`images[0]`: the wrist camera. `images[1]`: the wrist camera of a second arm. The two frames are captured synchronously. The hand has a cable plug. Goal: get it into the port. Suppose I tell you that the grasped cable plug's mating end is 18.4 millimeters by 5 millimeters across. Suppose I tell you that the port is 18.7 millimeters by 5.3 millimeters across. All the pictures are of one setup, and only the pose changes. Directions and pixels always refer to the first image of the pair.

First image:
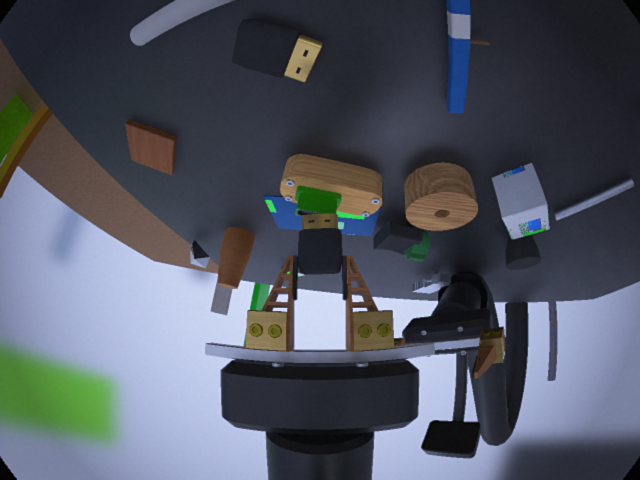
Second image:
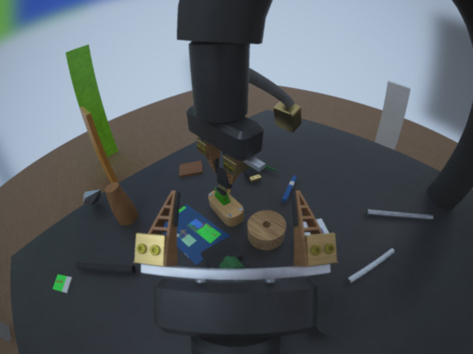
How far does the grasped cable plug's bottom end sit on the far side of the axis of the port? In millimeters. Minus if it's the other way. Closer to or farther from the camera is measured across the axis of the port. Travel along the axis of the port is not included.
-4
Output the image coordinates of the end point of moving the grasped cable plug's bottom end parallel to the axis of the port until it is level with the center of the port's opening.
(320, 212)

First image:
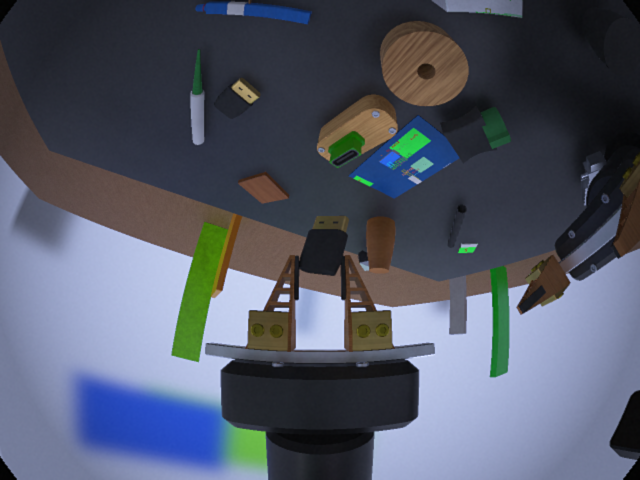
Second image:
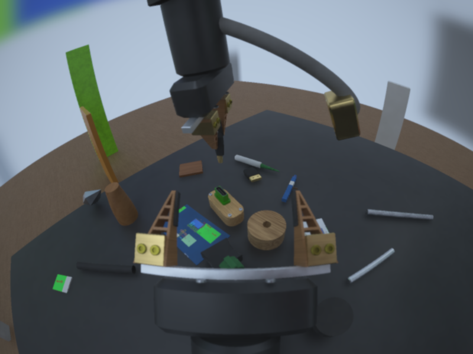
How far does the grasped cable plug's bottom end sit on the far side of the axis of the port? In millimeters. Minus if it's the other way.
-3
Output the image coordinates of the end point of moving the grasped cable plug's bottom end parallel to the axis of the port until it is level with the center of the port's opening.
(340, 155)

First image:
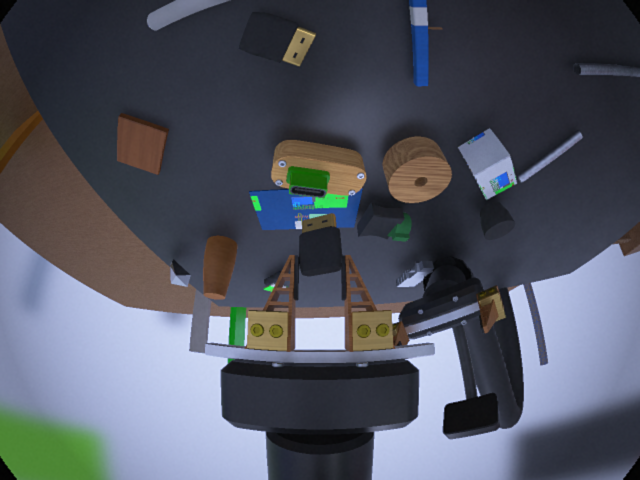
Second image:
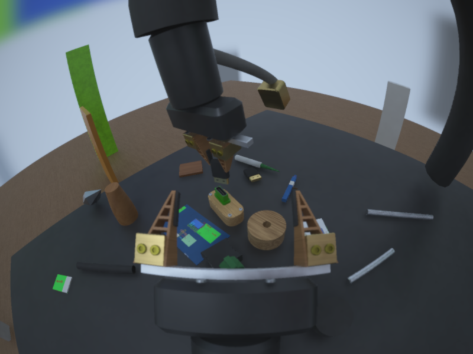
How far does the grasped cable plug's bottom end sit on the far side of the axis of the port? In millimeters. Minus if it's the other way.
+1
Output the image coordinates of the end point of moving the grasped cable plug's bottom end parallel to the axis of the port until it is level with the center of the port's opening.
(317, 193)

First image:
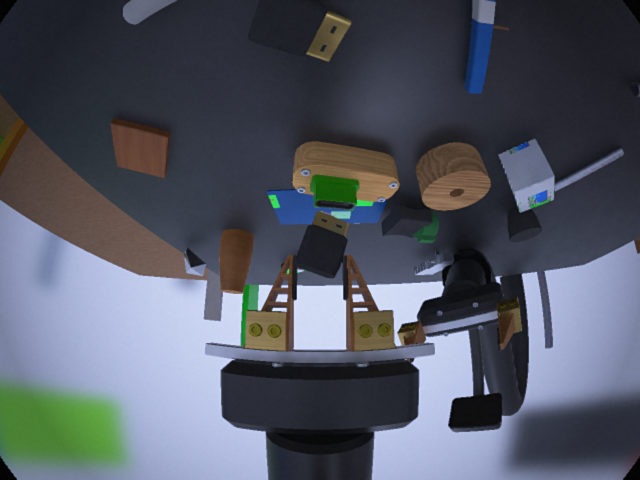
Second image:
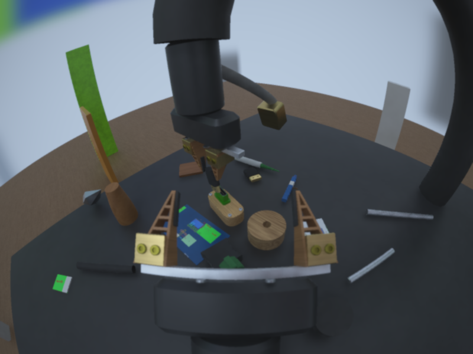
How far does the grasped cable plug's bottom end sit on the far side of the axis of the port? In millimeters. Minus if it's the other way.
+6
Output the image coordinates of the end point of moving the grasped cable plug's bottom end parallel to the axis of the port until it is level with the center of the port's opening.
(332, 210)

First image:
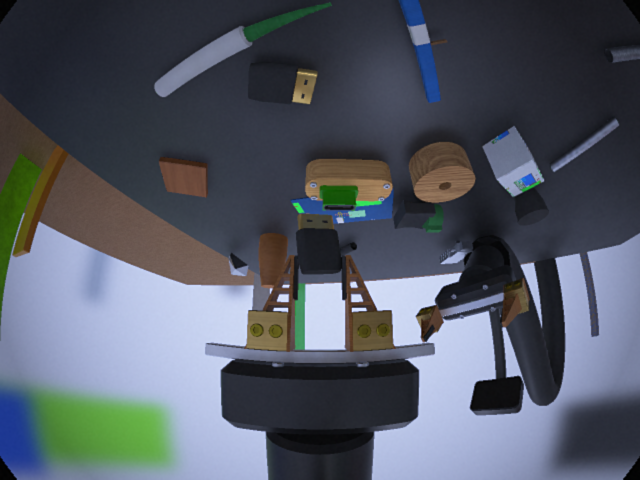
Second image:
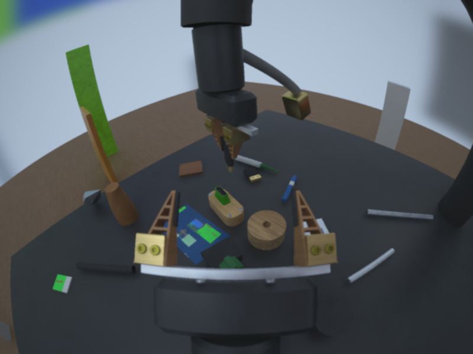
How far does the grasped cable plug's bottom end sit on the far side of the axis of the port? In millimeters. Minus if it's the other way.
-24
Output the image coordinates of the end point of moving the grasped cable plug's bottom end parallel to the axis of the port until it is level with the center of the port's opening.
(315, 186)
